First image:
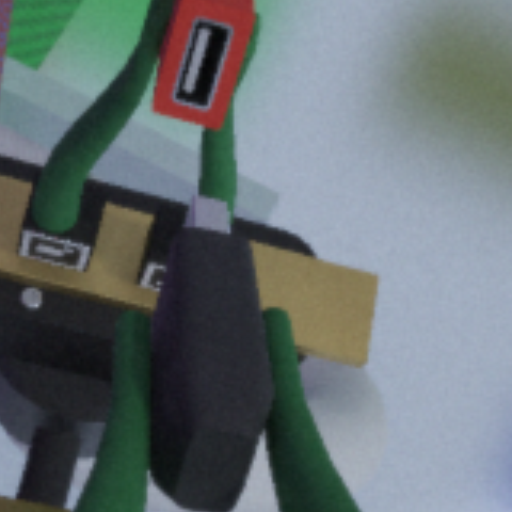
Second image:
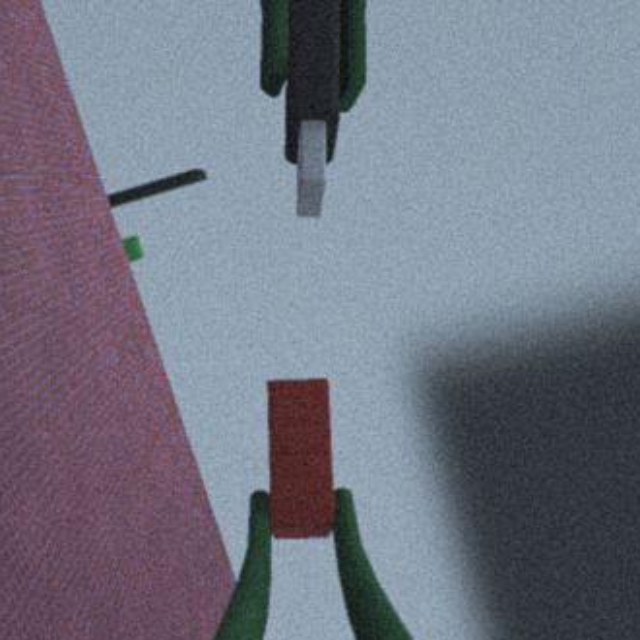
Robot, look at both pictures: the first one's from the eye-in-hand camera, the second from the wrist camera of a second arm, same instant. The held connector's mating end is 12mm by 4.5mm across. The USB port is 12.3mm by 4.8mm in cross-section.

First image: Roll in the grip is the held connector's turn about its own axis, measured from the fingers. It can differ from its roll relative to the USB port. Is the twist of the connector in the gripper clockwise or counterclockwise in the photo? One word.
clockwise
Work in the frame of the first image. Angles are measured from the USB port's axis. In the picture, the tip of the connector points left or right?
left
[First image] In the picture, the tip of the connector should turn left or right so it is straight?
right
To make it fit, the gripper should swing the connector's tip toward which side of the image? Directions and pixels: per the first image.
Right
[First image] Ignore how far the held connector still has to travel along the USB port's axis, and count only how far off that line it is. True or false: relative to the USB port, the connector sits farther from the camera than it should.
True
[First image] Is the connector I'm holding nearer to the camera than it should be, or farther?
It's farther than it should be.
